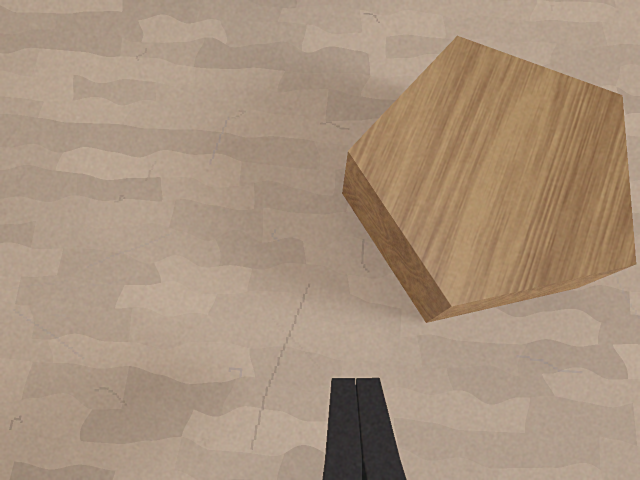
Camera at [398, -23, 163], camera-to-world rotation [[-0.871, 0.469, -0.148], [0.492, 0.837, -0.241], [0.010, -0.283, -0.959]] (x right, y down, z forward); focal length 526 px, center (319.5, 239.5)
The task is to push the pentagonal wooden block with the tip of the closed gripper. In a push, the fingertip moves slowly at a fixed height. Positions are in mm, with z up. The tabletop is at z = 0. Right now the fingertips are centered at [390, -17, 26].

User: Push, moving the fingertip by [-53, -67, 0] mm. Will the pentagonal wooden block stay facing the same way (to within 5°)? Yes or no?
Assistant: No
